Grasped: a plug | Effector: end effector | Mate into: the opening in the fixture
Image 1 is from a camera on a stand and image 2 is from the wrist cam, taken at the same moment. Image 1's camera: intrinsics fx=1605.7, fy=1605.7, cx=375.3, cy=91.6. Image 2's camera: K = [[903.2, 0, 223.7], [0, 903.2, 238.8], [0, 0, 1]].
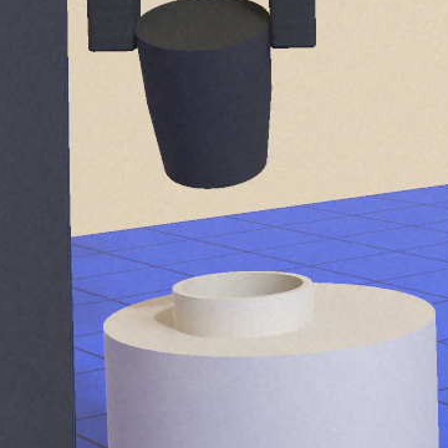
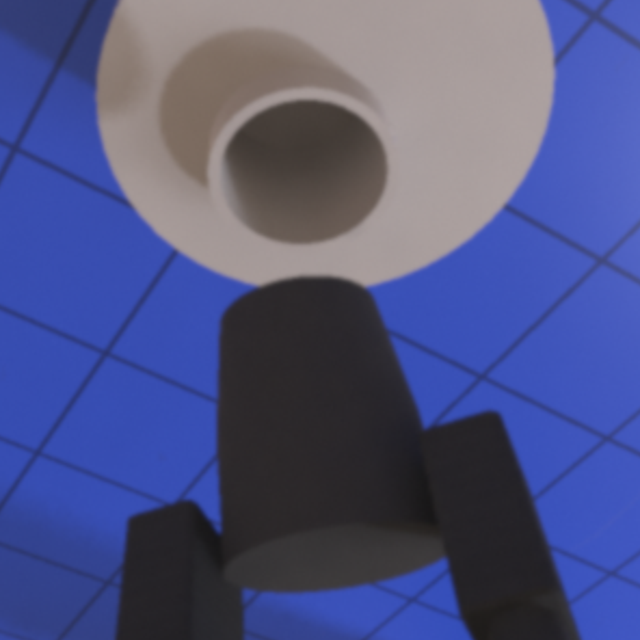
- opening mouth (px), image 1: (242, 284)
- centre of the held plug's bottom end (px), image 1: (215, 163)
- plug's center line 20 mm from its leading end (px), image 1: (208, 82)
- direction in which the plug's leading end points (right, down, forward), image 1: [0.04, 0.90, 0.44]
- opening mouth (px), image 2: (303, 175)
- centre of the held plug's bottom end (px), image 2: (297, 318)
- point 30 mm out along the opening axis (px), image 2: (315, 285)
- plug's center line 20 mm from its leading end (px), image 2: (320, 449)
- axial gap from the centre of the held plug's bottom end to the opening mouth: 28.7 mm
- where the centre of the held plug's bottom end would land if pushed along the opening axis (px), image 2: (289, 210)
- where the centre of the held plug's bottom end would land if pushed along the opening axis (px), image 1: (220, 290)

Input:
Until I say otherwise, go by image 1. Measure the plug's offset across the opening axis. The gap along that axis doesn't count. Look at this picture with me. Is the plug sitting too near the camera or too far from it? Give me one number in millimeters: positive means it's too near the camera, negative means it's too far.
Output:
+5.2 mm

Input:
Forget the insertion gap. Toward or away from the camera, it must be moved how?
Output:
Away from the camera

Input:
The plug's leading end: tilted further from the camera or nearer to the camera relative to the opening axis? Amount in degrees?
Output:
21° further

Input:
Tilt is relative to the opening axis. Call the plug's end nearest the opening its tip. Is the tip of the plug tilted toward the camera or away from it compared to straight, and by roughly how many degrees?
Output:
Away from the camera, 21°

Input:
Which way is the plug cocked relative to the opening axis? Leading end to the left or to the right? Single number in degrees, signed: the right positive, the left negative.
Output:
3

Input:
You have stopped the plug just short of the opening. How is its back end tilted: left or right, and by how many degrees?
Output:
Left, 3°

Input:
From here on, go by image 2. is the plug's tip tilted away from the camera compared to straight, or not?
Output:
no

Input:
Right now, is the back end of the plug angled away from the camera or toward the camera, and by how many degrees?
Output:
Away from the camera, 21 degrees

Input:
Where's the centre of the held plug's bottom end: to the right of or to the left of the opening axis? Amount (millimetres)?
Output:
2.8 mm left

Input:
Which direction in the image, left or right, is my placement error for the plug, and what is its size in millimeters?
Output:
Left, 2.8 mm
